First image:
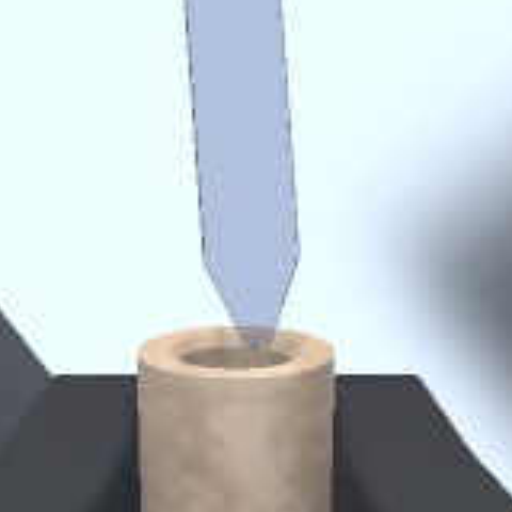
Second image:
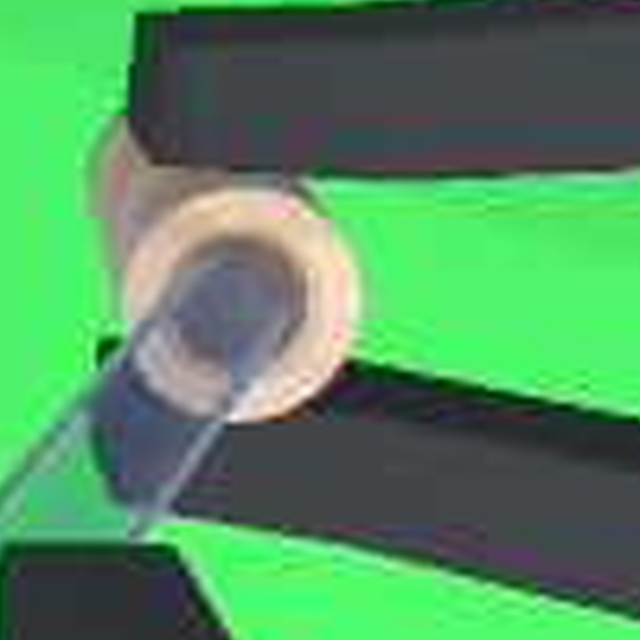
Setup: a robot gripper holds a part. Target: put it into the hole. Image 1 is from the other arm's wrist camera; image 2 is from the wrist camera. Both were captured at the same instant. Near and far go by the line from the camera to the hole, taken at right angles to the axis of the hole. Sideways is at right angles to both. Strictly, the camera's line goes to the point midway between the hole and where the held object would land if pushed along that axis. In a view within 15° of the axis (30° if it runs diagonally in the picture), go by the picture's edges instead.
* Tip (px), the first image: (257, 346)
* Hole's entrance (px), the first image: (236, 350)
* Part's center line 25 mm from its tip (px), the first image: (236, 47)
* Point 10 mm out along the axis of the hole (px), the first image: (236, 232)
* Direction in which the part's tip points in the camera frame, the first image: [0.07, 1.00, 0.01]
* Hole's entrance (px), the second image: (240, 306)
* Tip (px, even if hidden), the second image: (249, 282)
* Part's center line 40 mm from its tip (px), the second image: (100, 475)
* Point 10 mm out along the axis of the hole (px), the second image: (257, 343)
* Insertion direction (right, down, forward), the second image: [0.00, -0.35, 0.94]
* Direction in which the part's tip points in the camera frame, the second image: [0.32, -0.38, 0.87]
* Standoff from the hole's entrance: 0.5 mm
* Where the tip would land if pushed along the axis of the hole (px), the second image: (249, 280)
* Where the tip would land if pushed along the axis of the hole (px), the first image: (257, 351)

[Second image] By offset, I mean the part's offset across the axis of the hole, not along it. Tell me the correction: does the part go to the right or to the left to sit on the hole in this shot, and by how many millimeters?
To the left, 1.2 millimeters

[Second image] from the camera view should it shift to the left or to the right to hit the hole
to the left

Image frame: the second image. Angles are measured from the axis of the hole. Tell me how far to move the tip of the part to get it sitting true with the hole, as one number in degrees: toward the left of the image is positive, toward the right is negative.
18°

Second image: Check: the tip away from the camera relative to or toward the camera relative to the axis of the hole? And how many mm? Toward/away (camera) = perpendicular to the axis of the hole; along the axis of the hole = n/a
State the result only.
Toward, 1.4 mm

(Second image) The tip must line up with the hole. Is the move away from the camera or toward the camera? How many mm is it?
Away, 1.4 mm

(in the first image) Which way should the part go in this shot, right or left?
It should go left.

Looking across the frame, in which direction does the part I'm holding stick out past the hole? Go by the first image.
To the right.
